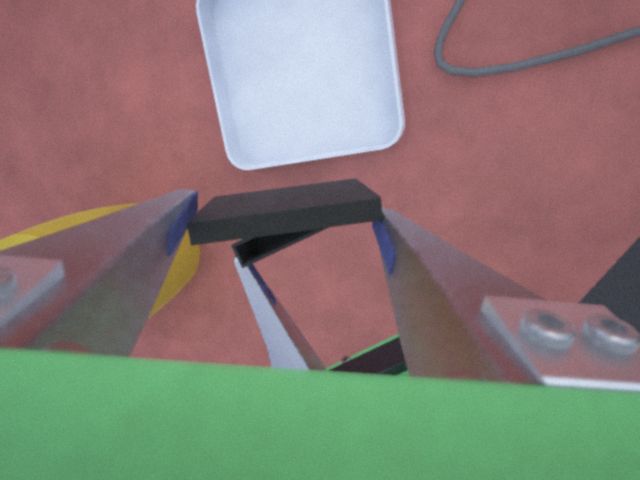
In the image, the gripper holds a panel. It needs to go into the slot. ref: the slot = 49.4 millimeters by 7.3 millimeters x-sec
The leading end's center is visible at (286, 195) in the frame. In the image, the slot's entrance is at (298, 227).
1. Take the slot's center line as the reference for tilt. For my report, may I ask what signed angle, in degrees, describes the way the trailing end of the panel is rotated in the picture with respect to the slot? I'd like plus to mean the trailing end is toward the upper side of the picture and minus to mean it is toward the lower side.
-7°
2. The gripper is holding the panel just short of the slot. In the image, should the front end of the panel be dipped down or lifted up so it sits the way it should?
down
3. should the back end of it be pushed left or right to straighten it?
left
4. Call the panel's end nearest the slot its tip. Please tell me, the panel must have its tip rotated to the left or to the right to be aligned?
To the right.
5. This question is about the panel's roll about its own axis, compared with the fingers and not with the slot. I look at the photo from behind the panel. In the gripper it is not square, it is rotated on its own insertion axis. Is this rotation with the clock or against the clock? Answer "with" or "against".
against
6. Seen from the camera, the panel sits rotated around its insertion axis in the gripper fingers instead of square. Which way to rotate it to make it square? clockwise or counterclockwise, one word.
clockwise
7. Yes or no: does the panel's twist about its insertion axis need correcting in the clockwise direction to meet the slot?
No
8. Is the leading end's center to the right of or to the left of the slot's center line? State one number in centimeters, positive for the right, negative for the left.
-0.27
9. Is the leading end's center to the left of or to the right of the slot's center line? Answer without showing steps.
Left
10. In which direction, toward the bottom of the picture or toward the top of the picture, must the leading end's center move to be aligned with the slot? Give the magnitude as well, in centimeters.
Down, 1.21 cm
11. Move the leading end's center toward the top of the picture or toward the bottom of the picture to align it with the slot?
Down
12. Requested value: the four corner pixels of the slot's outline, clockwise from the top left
(234, 246), (354, 190), (362, 208), (243, 264)
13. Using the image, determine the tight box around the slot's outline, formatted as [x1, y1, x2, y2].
[234, 190, 362, 264]
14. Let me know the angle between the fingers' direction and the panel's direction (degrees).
11°
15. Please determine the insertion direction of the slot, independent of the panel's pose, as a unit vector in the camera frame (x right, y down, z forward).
[0.04, -0.11, 0.99]
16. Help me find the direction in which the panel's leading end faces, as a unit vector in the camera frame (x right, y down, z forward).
[-0.06, -0.24, 0.97]
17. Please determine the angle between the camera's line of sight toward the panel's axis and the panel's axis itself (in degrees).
8°
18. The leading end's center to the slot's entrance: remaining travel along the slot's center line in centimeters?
Can't tell exactly when looking along the axis: roughly 0.70 to 2.50 cm. A look from the side would help.
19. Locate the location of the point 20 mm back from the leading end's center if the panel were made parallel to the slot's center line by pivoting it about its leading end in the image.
(279, 197)
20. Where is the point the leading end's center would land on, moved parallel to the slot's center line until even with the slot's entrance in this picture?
(290, 195)
